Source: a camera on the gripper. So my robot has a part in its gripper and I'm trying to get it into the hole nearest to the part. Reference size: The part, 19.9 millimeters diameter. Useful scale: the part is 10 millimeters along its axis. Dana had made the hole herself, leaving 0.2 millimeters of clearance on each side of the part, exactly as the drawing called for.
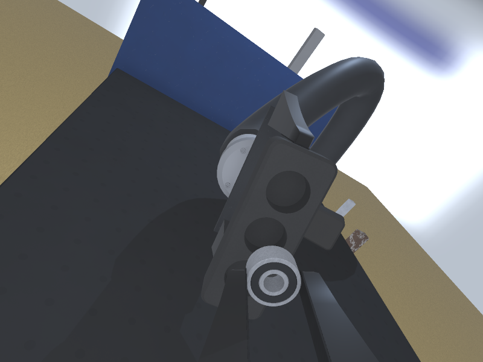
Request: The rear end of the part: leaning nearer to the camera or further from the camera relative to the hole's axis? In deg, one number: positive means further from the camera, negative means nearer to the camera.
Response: 0

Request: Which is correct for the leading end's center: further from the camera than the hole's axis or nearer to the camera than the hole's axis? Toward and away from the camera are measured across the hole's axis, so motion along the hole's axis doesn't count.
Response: further

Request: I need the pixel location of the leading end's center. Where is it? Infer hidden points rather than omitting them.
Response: (271, 268)

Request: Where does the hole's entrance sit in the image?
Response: (265, 237)

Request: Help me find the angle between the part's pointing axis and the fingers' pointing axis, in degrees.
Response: 6°

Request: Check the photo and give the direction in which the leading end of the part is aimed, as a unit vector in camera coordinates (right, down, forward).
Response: [0.02, -0.24, 0.97]

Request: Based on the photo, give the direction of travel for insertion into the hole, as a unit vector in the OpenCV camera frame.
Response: [0.01, -0.24, 0.97]

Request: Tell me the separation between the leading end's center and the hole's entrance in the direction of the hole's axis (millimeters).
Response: 24.2 mm

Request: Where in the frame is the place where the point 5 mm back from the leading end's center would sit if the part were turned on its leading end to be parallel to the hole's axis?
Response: (272, 275)

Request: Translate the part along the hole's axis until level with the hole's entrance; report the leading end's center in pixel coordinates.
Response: (265, 241)

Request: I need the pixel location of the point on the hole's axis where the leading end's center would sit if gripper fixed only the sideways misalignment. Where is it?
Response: (271, 264)

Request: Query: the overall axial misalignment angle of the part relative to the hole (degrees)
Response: 0°
